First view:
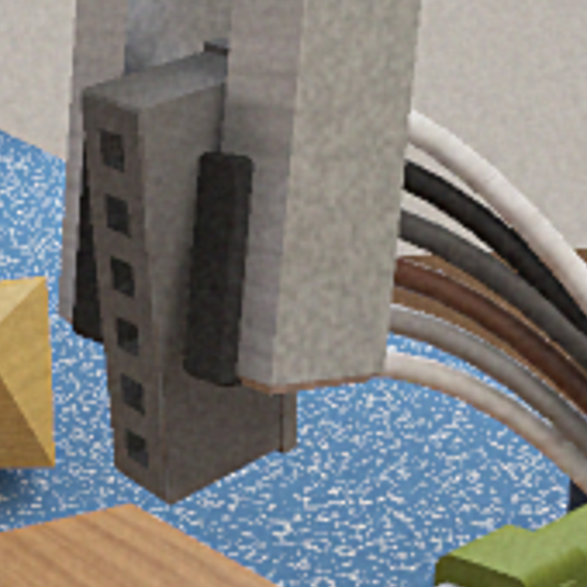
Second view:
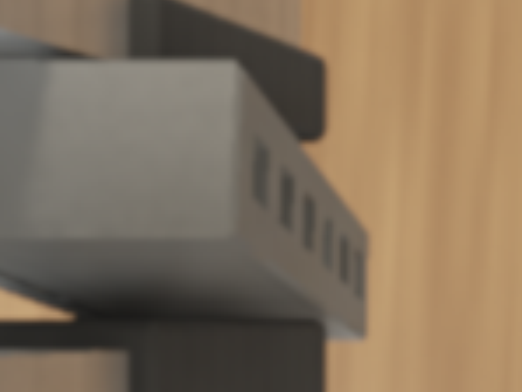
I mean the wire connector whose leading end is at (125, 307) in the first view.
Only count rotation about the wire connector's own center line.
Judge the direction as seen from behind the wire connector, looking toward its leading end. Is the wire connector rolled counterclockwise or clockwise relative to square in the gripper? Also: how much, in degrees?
counterclockwise, 8°
